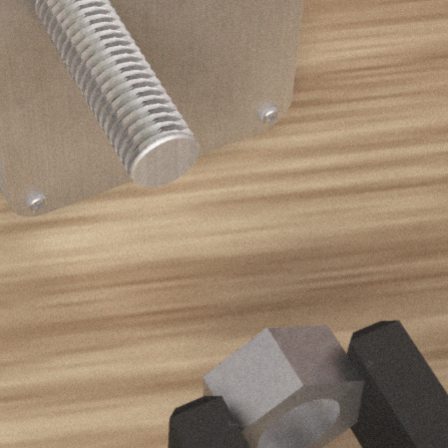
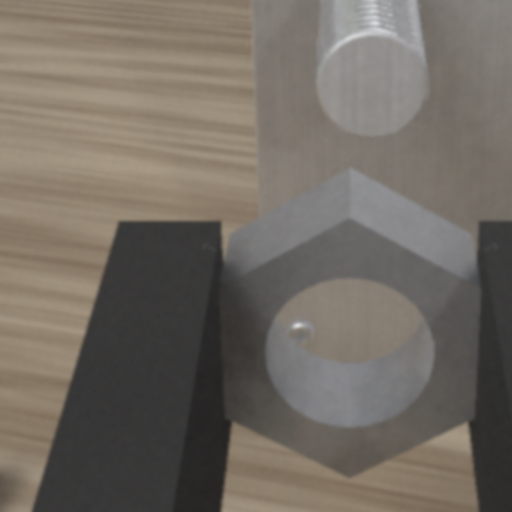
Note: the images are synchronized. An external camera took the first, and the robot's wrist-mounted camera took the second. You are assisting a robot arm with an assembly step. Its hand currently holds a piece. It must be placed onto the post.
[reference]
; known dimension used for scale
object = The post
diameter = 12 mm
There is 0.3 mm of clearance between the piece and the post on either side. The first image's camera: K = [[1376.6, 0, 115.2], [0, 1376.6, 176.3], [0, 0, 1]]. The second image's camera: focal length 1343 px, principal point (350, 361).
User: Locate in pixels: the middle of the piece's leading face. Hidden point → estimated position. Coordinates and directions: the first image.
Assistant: (263, 370)

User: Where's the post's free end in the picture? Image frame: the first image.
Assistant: (166, 163)

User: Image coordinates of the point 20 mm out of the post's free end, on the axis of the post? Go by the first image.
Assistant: (226, 261)

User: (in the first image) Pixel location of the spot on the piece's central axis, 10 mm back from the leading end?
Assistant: (298, 427)

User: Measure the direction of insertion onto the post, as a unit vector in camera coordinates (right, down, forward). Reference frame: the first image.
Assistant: [-0.41, -0.72, 0.56]

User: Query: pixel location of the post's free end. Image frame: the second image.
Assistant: (372, 86)

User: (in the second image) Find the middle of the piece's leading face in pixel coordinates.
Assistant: (350, 295)

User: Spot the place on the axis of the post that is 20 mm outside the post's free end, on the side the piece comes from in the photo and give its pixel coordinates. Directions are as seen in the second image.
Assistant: (375, 166)

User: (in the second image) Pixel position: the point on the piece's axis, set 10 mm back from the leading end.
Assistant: (349, 353)

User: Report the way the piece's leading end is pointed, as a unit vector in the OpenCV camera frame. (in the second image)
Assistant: [0.01, -0.48, 0.88]

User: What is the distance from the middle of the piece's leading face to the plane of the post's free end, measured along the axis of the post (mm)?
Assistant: 36 mm

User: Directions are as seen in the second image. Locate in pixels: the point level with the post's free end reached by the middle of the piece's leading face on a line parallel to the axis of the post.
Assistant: (351, 125)

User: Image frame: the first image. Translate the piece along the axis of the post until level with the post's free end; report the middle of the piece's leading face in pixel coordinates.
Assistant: (153, 184)

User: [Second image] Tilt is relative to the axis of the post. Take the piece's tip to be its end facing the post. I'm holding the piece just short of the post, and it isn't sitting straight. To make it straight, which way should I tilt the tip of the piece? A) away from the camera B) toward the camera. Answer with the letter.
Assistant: B

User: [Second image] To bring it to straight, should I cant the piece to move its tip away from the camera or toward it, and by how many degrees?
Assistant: Tip toward the camera, 3°

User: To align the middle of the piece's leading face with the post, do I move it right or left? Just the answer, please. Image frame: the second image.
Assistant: right

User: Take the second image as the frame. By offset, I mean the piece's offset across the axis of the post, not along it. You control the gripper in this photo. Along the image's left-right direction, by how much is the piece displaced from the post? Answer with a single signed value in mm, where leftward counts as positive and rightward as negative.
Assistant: +2 mm

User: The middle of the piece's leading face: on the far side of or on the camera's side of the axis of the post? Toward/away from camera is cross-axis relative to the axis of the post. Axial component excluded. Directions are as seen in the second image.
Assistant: far side

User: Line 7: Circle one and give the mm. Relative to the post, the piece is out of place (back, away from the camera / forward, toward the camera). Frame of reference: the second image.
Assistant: Back, away from the camera, 4 mm
